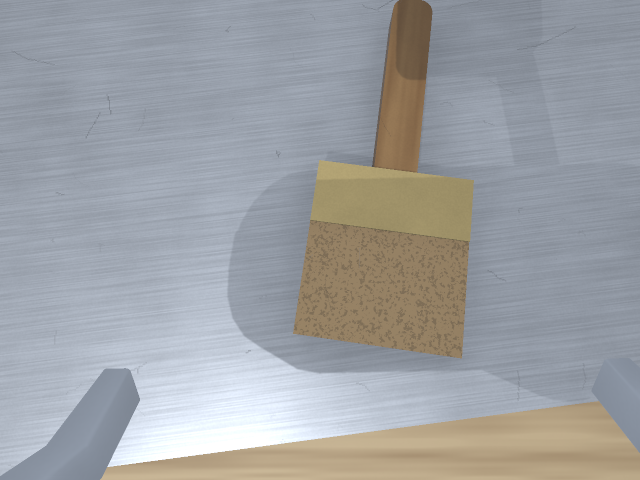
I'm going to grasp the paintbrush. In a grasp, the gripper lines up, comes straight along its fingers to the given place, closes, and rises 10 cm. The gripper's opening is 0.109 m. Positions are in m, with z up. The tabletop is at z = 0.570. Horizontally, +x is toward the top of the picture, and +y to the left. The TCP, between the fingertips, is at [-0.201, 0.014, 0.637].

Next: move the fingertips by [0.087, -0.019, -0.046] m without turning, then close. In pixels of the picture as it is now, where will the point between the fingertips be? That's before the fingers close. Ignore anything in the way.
[395, 135]

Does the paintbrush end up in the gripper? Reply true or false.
false

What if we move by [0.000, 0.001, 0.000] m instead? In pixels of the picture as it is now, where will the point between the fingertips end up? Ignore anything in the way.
[361, 380]

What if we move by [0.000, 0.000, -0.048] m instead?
[352, 361]
